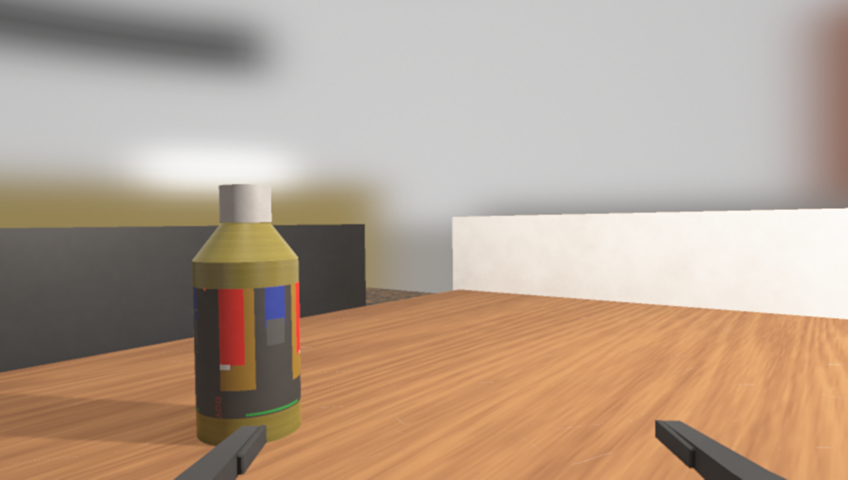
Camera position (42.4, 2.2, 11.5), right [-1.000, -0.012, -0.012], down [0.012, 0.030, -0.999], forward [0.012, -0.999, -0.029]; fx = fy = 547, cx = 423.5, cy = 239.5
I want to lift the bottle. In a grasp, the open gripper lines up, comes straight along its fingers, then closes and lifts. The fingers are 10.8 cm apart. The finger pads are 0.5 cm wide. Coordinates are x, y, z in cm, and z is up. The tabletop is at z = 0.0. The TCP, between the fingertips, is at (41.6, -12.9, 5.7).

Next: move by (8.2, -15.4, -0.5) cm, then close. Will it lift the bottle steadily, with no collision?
No.
